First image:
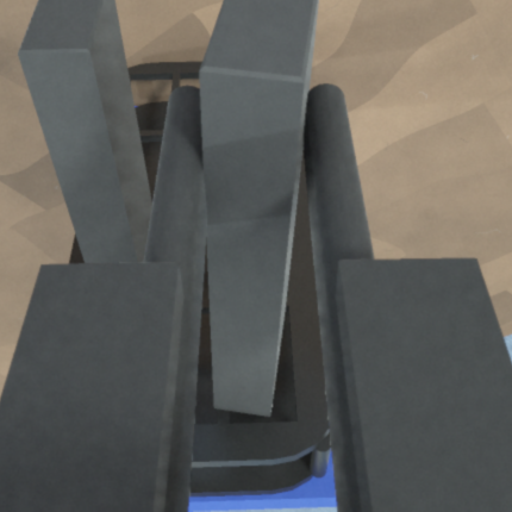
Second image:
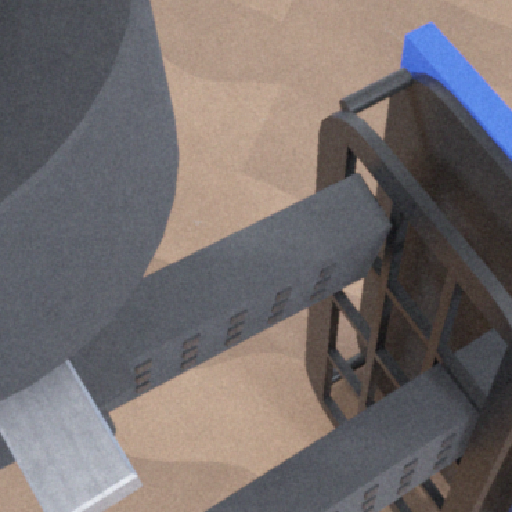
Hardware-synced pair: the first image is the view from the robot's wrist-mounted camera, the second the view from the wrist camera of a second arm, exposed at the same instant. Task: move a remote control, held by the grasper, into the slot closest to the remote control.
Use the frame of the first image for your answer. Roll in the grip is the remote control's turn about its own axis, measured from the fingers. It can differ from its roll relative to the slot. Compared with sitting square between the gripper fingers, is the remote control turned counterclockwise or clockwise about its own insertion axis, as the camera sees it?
Clockwise

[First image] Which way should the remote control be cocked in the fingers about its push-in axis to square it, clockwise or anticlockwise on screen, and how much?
anticlockwise, 9°

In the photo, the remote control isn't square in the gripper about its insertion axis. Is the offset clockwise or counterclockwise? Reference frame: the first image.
Clockwise

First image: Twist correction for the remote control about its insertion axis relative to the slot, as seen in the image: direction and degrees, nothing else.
counterclockwise 10°

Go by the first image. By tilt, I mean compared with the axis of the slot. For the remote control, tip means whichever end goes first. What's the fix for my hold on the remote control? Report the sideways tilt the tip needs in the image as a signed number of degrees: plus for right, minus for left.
2°

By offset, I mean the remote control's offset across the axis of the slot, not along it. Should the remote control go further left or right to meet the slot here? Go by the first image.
right
